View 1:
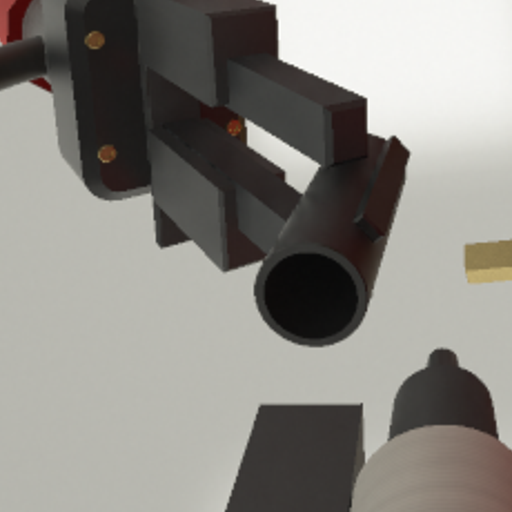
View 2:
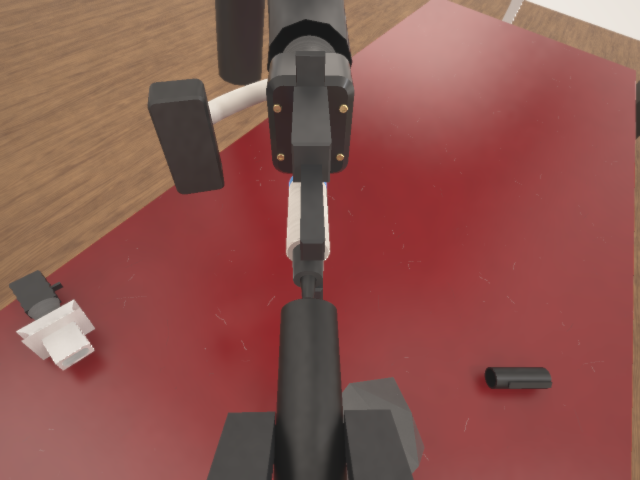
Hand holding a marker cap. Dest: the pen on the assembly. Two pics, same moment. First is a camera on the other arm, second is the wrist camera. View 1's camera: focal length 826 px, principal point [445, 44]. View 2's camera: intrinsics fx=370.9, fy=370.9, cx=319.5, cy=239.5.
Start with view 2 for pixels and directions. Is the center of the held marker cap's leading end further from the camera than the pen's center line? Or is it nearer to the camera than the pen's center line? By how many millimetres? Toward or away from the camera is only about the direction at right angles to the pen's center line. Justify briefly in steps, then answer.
View 2: leading end at [309, 311], pen at [308, 300]
View 1: leading end at [310, 296], pen at [442, 361]
Let g be the gap along the axis, d the offset away from view 2's camera, and s the offset to the right in view 2
s ≈ 0.3 mm
In view 2 it looks 3.6 mm out along the axis: 0.84 g + 0.55 d = 3.6
In view 1 it looks -20.7 mm across the axis (right is positive): 1.0 d = -20.7
Solving: g = 17.8 mm, d = -20.7 mm
Answer: nearer, 20.7 mm
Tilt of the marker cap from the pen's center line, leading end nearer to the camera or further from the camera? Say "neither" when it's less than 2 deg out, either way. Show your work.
If it were straight, the marker cap would be seen about 58° from end-on
It's seen about 63° from end-on
Its back end leans 63 - 58 = 5° further from the camera, so its leading end points nearer to the camera
Answer: nearer
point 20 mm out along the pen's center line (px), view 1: [442, 286]
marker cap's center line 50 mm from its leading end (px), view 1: [362, 176]
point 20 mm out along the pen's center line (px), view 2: [308, 346]
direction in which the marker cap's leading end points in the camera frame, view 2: [-0.02, -0.79, 0.62]
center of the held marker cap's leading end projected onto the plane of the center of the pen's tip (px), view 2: [308, 268]
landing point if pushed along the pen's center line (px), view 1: [290, 365]
